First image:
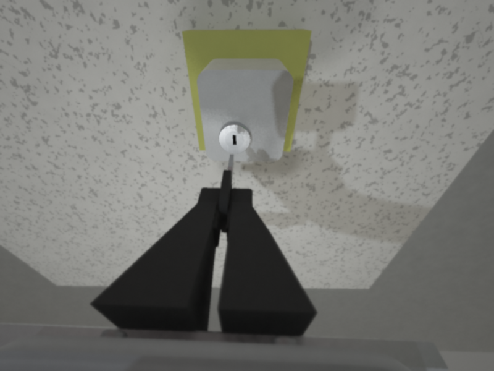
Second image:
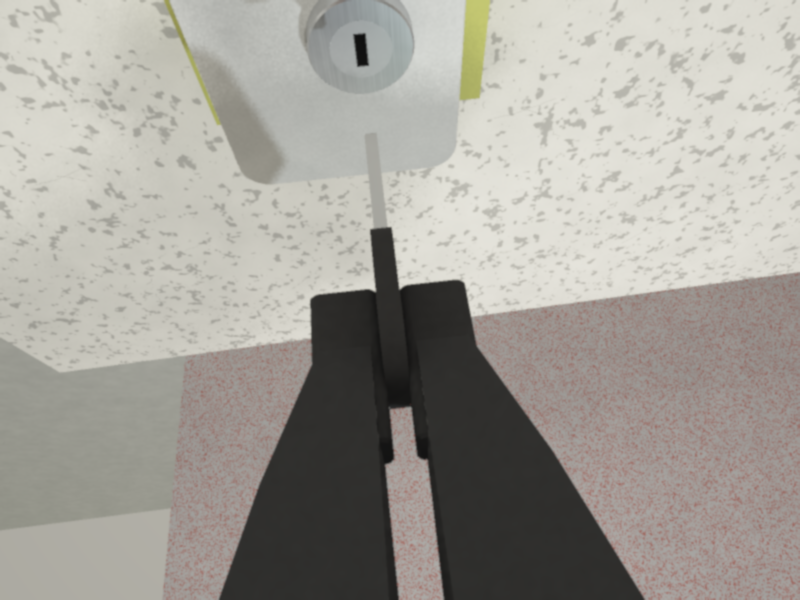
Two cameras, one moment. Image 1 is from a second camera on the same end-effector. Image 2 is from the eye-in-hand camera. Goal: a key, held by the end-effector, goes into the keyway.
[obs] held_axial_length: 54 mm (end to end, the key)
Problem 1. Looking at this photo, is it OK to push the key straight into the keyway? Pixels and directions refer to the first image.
No. Move the key 1.5 mm further from the camera. Then slide it straight in.
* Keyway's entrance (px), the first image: (234, 140)
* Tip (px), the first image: (232, 156)
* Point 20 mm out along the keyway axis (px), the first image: (232, 154)
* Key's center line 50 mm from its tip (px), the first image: (225, 214)
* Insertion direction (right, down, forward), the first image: [0.04, -0.64, 0.77]
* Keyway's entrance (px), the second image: (361, 50)
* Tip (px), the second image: (370, 137)
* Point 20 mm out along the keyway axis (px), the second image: (368, 114)
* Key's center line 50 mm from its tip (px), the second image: (396, 370)
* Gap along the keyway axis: 25.0 mm
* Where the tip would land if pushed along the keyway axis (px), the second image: (362, 56)
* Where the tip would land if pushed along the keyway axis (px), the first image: (234, 138)
